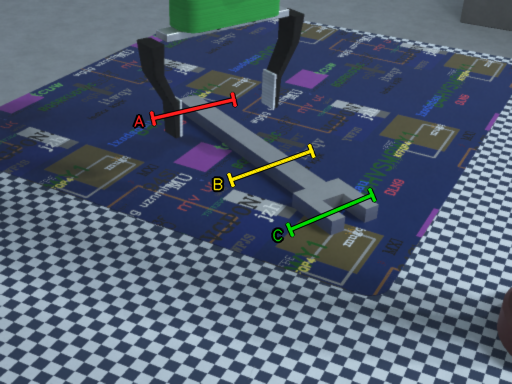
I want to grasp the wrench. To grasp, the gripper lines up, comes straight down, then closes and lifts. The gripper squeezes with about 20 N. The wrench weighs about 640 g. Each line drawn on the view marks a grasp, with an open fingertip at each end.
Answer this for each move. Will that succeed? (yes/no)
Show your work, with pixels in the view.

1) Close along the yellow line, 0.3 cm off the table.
Open fingertips: (230, 179) and (311, 151)
Way in: clear.
The fingers overlap it by 1.0 cm from their tips.
Width at the pads: 2.2 cm
Once gripped, the pads press on it head-on.
Weight: about 640 g
Center of mass: (267, 158), 0.6 cm horizontally from the middle of where it's gripped
The pads can hold that.
Answer: yes
